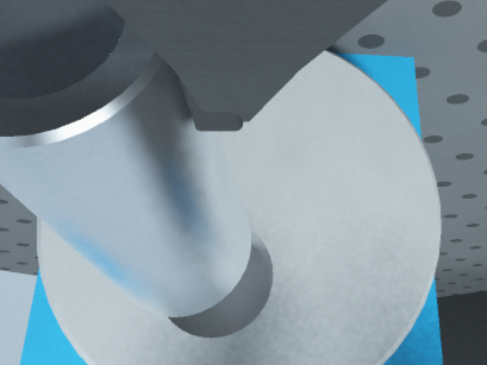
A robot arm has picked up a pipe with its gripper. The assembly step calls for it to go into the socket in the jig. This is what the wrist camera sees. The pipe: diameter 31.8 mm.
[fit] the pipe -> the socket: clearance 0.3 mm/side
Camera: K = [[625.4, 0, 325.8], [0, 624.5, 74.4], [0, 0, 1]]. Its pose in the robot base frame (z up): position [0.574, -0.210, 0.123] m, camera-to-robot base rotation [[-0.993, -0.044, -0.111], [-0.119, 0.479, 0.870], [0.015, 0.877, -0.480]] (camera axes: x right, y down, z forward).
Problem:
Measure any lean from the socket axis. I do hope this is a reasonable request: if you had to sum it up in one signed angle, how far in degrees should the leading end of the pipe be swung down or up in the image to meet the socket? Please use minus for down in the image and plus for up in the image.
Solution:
+4°
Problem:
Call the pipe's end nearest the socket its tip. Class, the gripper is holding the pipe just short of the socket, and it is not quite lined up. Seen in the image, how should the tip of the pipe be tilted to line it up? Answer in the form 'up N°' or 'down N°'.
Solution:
up 4°
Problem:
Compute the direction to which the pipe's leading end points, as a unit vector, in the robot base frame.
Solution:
[-0.13, 0.99, 0.08]
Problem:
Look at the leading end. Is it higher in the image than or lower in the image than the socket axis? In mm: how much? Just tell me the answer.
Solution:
0 mm
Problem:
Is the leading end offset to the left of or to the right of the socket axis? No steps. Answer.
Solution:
left
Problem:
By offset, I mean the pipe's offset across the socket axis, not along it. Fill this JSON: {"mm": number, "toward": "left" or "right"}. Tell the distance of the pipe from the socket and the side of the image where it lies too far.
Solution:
{"mm": 7, "toward": "left"}
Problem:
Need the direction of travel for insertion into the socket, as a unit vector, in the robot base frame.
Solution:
[0.01, 1.00, 0.00]
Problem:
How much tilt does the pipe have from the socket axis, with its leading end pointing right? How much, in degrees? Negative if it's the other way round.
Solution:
8
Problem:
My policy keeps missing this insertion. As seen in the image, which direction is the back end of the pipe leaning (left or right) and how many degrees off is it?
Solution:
Left, 8 degrees
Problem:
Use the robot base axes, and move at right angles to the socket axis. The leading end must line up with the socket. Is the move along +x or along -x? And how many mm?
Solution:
-x, 7 mm
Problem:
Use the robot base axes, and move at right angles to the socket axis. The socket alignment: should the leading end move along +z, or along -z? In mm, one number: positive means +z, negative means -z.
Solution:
0
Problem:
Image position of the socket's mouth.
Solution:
[215, 275]
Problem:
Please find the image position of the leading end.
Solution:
[183, 246]
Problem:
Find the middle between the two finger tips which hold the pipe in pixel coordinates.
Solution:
[90, 102]
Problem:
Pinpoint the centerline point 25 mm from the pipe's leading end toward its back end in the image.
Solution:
[157, 206]
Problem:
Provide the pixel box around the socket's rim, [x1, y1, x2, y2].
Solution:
[155, 218, 272, 337]
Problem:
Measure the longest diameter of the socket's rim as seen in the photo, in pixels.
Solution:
122 px
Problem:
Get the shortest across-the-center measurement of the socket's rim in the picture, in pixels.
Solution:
114 px
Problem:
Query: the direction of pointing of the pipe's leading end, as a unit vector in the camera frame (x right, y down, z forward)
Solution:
[0.02, 0.55, 0.84]
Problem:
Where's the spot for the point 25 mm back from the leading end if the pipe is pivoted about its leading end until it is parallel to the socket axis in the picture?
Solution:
[175, 216]
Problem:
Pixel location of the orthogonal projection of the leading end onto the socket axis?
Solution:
[212, 248]
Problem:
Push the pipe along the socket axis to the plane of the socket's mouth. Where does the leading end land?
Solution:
[191, 273]
